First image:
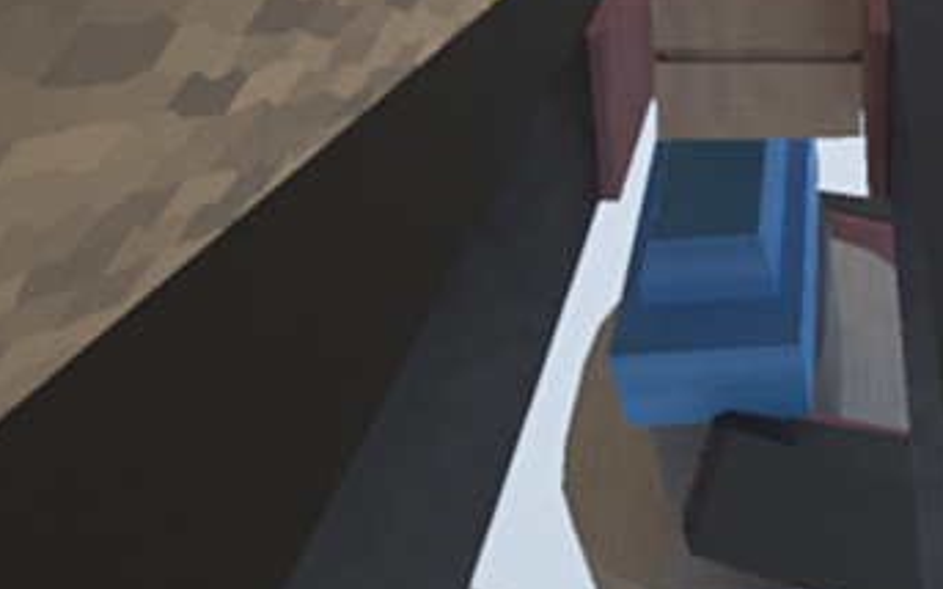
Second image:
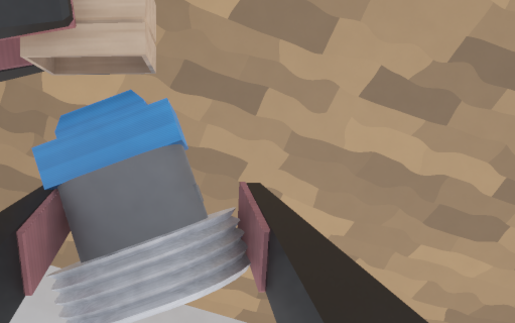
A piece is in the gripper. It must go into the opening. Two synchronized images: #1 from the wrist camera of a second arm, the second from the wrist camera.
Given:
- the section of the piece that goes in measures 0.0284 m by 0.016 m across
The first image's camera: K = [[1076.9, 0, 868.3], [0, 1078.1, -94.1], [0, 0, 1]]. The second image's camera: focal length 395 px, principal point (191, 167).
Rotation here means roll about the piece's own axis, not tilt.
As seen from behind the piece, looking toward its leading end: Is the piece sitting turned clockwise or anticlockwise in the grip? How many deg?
7° anticlockwise
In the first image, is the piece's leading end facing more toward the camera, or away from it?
Toward
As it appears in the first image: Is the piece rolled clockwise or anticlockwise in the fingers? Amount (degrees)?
7° clockwise
